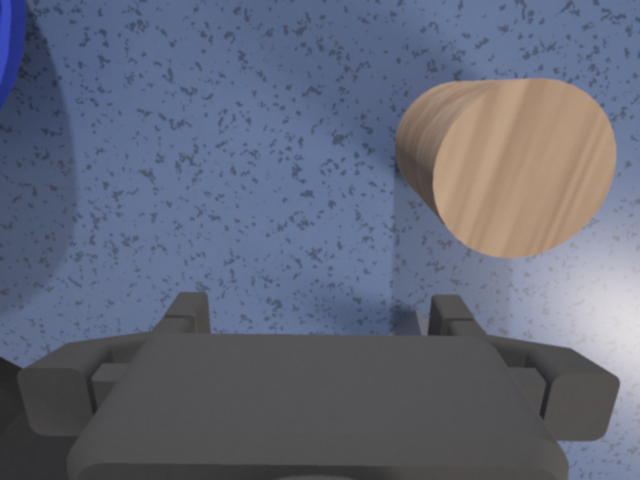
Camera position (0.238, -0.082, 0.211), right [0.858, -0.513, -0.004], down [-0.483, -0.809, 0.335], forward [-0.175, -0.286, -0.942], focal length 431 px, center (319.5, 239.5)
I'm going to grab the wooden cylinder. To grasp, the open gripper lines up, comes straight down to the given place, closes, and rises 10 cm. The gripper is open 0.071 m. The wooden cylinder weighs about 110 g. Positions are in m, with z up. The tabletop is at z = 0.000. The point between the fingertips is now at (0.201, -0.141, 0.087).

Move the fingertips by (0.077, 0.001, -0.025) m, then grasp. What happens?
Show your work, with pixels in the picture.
Open fingertips: (406, 174) and (610, 176)
Their height above the table: 0.062 m
Way in: clear.
The fingers overlap it by 0.014 m from their tips.
Width at the pads: 0.056 m
Once gripped, the pads press on it head-on.
Weight: about 110 g
Center of mass: (481, 156), 0.004 m horizontally from the middle of where it's gripped
The pads can hold that.
Answer: It's held firmly, and lifts cleanly.
